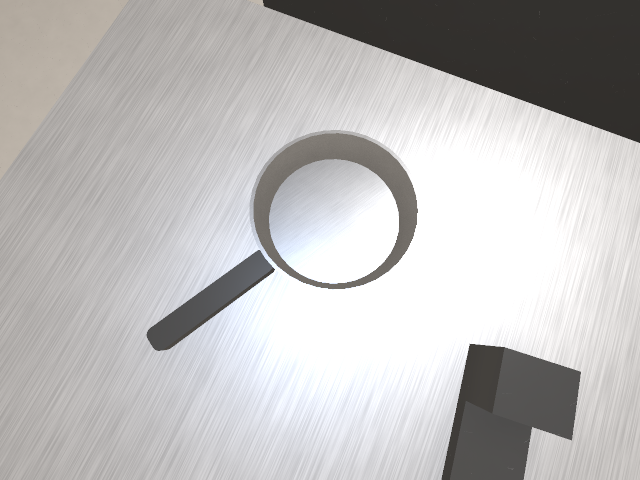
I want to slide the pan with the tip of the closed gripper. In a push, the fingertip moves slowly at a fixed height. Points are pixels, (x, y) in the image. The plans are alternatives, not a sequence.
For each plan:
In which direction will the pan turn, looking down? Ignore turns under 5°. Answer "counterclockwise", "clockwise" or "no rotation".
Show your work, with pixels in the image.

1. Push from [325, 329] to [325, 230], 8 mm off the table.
Center of mass: [327, 220]
Looking along the push, its line passes 2 mm left of the center of mass.
That leaves almost no lever to turn it.
Answer: no rotation

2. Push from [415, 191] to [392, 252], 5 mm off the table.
Center of mass: [327, 220]
Looking along the push, its line passes 71 mm left of the center of mass.
Pushing on the left turns it clockwise.
Answer: clockwise

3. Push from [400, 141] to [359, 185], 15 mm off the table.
Center of mass: [327, 220]
Looking along the push, its line passes 1 mm right of the center of mass.
That leaves almost no lever to turn it.
Answer: no rotation
